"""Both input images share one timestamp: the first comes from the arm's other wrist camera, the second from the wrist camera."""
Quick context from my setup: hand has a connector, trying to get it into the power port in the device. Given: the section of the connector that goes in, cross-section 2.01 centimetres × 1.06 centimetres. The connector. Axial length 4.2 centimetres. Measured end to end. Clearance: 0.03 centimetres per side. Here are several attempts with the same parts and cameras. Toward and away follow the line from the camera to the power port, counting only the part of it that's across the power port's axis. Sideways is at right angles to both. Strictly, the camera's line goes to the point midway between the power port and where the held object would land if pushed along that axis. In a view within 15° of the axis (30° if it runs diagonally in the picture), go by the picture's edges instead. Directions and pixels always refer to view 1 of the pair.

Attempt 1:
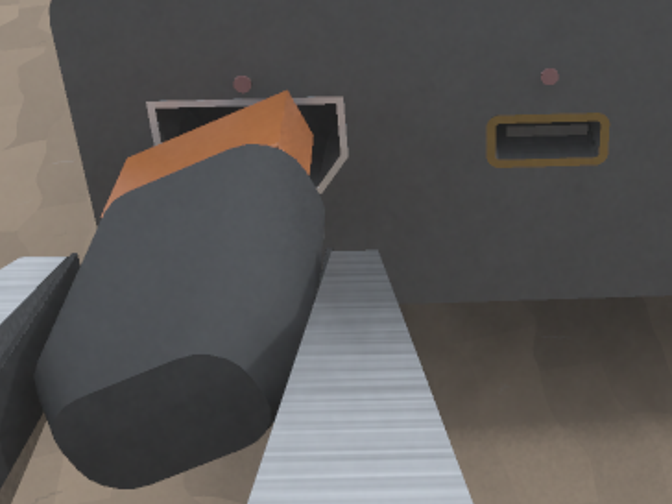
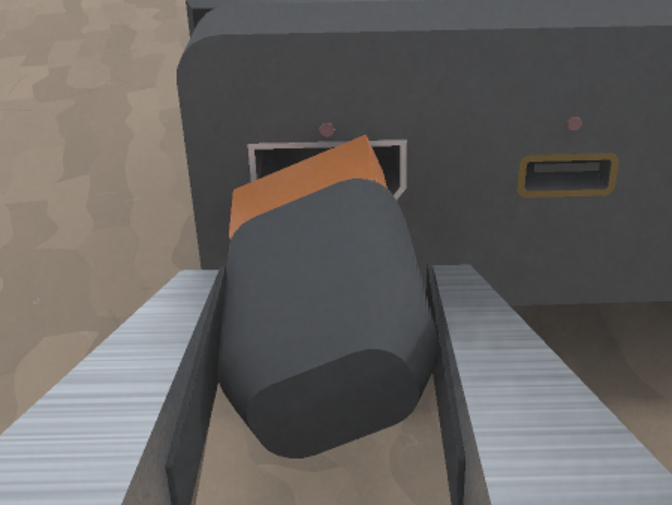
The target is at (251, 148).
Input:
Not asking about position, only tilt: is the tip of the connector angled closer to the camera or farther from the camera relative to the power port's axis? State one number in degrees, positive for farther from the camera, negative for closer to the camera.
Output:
+2
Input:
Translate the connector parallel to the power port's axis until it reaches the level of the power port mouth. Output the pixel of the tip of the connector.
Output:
(234, 149)
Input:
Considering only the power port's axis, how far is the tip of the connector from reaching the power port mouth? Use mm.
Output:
2.6 mm

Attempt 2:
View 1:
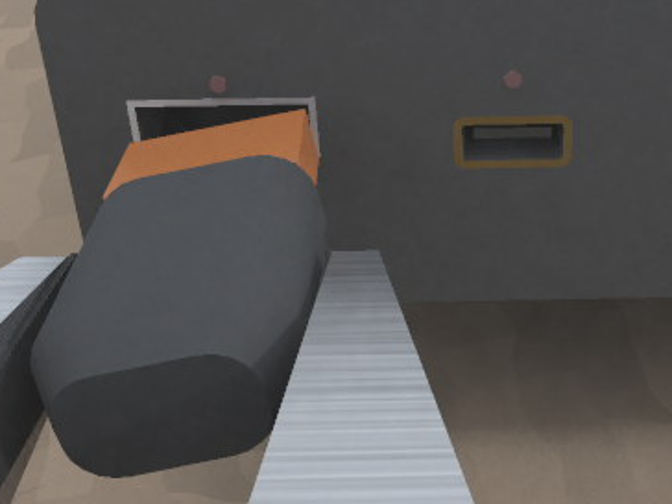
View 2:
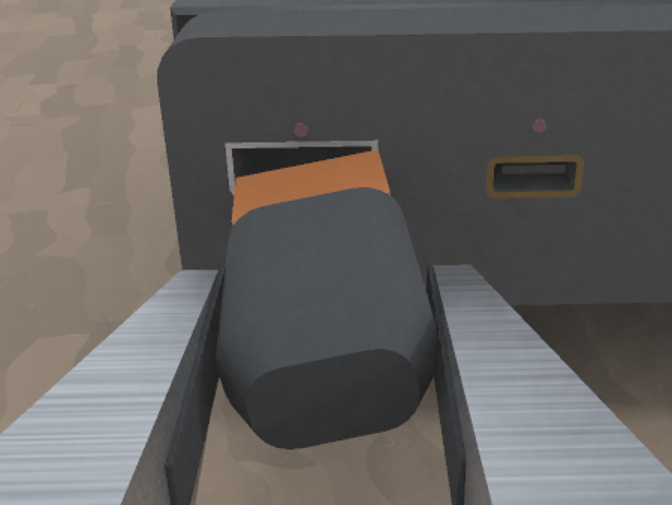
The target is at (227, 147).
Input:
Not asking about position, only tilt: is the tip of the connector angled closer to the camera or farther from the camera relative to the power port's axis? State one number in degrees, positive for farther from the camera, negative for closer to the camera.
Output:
+2
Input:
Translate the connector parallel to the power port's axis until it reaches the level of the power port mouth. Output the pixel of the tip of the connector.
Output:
(242, 139)
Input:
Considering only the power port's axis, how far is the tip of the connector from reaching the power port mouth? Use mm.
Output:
6.8 mm

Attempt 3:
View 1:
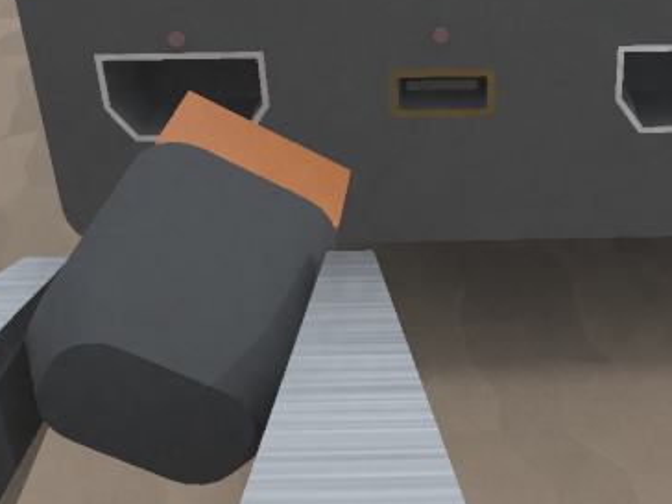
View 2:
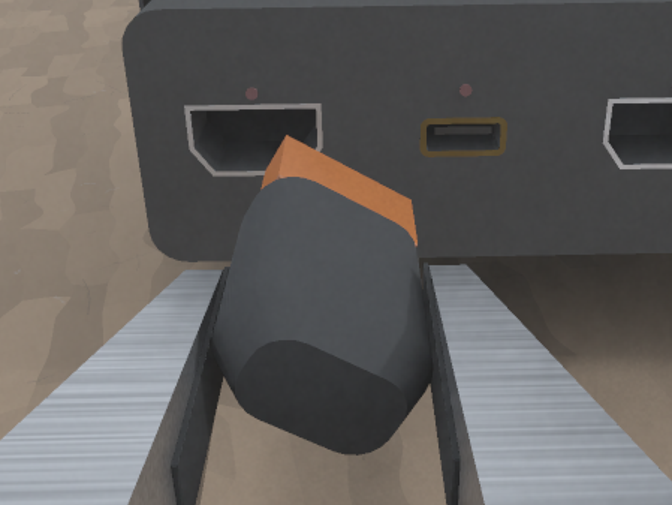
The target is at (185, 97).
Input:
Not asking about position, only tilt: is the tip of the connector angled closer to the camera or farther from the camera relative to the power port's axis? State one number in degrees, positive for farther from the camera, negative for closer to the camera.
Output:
0
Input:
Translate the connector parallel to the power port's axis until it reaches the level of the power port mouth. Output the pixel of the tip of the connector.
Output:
(283, 93)
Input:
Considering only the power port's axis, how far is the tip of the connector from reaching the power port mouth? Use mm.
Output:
21.8 mm

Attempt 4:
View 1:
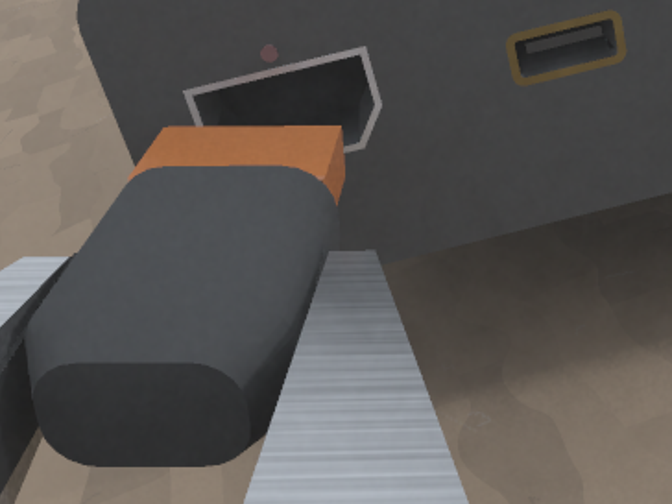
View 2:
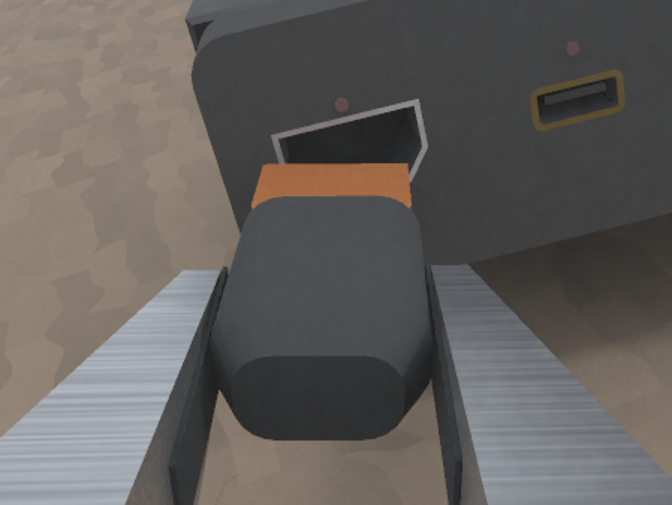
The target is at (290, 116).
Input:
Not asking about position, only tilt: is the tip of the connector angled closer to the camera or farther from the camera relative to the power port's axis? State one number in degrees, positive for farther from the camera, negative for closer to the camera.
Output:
-3
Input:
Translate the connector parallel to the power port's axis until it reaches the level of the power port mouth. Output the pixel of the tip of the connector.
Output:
(264, 139)
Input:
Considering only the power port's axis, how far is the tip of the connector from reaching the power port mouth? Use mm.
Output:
7.9 mm

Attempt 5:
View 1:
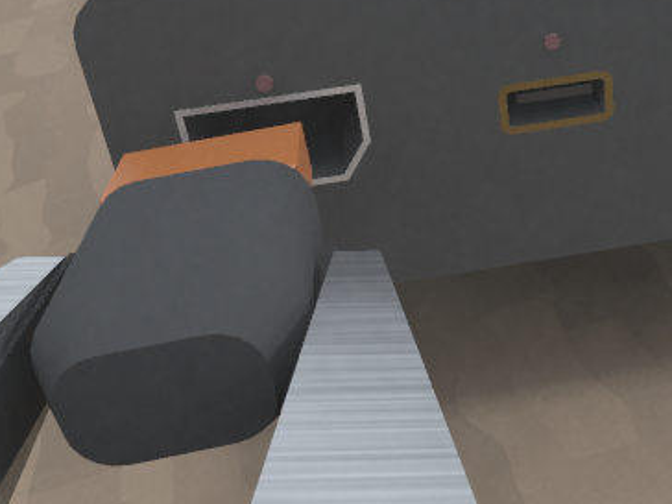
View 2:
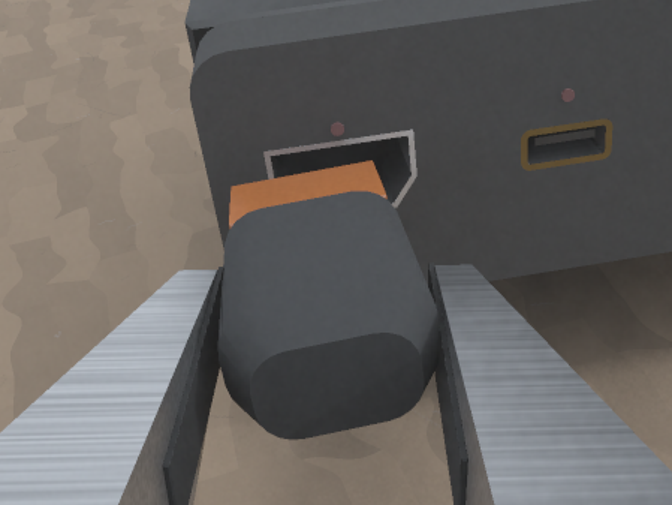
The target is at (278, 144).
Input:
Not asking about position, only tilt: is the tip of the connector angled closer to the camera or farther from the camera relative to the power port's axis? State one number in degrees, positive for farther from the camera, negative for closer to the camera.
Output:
+6
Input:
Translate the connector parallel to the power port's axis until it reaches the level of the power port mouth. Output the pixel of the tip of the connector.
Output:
(230, 149)
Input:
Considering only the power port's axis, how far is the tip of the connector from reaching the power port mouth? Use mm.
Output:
7.2 mm
